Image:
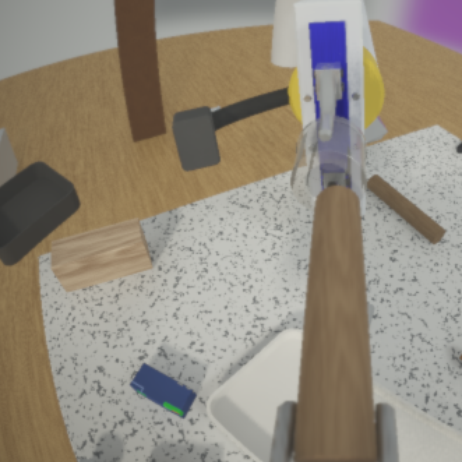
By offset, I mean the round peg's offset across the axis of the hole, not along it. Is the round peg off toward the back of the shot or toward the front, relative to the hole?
Toward the back

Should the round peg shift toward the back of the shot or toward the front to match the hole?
Toward the front

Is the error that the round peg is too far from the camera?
Yes

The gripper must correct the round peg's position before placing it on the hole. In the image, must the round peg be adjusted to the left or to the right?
To the left
